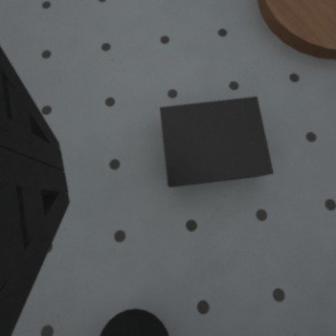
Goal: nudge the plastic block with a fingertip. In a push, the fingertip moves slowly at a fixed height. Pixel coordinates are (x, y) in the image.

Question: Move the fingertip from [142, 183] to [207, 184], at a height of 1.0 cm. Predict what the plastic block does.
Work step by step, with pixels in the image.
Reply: In the image, it goes mostly right.
The center of mass is at [211, 143].
The push's line passes below the center of mass.
Pushing right, below the center of mass, turns it counterclockwise.
Answer: It slides, and turns counterclockwise by about 30° (seen from above).
